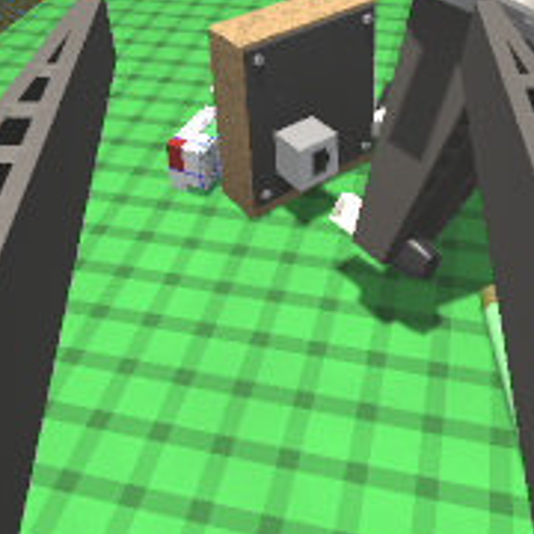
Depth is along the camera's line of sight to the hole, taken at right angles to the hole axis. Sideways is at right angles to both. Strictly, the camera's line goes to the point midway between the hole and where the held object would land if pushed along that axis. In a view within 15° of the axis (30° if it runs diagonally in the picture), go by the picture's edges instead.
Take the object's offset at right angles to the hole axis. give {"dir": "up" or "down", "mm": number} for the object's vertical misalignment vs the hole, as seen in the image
{"dir": "down", "mm": 8.8}
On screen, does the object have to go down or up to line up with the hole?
Up
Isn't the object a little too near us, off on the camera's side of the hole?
Yes
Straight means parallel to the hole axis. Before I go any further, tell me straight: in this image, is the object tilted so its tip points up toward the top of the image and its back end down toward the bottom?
No
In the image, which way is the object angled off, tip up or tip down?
Tip down
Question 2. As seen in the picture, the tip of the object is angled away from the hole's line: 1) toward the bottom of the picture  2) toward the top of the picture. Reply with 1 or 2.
1
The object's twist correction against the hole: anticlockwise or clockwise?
The twist correction is anticlockwise.
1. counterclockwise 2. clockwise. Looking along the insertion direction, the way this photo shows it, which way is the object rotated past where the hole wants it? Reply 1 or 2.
2
